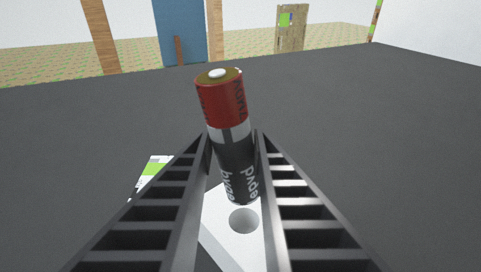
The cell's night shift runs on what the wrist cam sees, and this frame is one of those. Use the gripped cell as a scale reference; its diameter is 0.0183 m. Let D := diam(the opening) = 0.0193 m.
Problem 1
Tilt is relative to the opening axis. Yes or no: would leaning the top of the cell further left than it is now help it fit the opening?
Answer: no
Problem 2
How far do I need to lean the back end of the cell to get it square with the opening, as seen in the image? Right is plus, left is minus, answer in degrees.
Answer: 9°
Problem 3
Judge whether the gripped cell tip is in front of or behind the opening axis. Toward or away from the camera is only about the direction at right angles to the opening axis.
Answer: in front
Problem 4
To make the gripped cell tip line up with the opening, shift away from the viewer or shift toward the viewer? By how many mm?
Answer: away, 4.4 mm
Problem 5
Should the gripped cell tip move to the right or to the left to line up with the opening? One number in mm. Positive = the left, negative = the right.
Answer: -0.1
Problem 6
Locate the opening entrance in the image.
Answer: (244, 220)
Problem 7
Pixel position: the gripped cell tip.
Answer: (244, 192)
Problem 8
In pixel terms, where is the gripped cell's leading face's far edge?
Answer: (244, 179)
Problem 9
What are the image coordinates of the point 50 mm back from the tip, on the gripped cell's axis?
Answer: (225, 109)
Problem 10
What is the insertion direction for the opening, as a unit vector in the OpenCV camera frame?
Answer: [0.00, 0.84, 0.55]
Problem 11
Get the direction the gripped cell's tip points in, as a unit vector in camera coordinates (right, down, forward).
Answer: [0.16, 0.81, 0.56]
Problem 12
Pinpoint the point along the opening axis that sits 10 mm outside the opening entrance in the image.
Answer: (244, 209)
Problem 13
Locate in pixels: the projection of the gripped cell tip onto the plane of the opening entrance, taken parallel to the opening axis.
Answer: (243, 226)
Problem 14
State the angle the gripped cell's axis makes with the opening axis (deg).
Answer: 9 degrees
